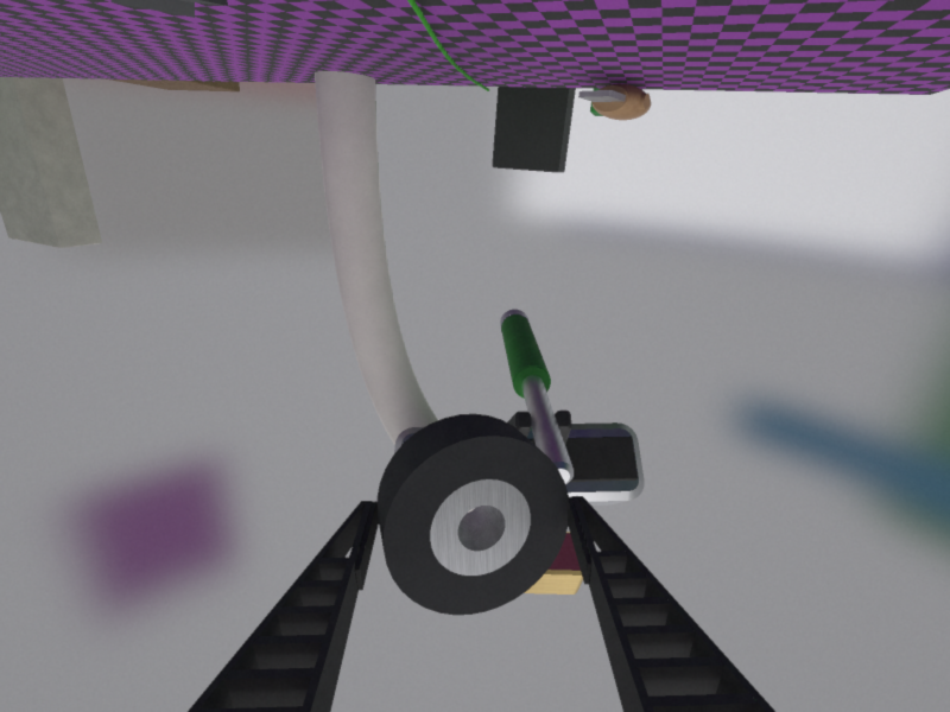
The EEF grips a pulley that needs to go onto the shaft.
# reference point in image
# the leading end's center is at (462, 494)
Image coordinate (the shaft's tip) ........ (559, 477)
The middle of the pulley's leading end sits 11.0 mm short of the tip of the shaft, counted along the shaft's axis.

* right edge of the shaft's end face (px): (569, 475)
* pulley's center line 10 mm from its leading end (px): (473, 512)
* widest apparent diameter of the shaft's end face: 20 px
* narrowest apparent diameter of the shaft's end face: 16 px
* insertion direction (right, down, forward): [-0.02, -0.40, 0.92]
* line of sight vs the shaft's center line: 39.5 deg
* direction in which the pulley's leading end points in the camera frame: [-0.29, -0.19, 0.94]
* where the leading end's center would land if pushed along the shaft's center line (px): (463, 469)
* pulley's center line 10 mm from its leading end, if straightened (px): (462, 520)
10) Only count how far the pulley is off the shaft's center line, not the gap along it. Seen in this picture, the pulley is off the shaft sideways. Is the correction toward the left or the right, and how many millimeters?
Toward the right, 28.5 mm
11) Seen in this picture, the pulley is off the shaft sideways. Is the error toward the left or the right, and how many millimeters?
Toward the left, 28.5 mm
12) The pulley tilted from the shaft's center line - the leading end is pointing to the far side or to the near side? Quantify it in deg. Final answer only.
9.1 deg to the far side
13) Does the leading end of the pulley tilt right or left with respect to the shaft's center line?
left
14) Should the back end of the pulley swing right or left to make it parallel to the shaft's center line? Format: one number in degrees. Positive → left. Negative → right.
+17.2
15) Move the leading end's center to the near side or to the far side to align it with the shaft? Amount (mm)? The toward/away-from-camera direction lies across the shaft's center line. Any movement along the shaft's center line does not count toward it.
7.6 mm to the far side
